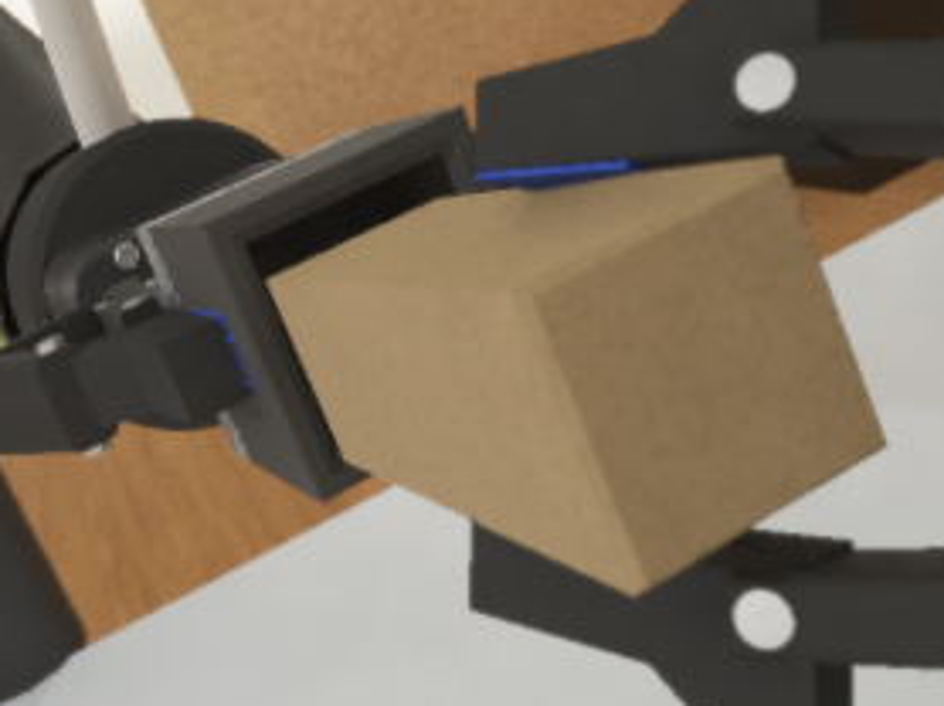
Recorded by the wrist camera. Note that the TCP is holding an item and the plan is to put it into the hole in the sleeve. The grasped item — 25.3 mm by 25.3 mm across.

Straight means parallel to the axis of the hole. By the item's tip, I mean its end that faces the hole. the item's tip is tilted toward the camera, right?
no
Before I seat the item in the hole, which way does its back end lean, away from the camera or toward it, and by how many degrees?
Toward the camera, by 2 degrees.
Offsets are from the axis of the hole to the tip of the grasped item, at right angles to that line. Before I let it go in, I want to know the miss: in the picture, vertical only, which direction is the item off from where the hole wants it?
Down
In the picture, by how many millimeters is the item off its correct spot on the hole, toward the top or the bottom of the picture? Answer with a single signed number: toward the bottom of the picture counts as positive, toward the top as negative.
+4 mm
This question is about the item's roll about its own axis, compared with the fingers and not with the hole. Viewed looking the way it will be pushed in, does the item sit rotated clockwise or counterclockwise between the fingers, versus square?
counterclockwise
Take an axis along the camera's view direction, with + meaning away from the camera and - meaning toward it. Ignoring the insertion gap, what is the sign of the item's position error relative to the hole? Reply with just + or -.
-
